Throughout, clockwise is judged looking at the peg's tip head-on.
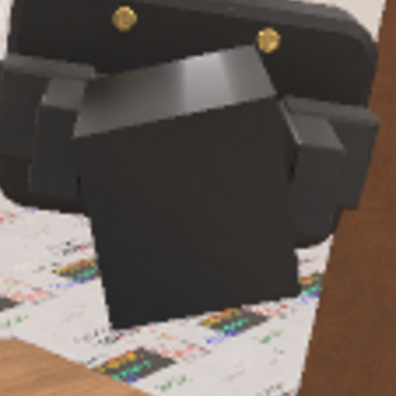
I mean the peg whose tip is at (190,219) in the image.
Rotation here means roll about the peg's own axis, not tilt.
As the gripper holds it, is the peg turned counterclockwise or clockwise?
Counterclockwise
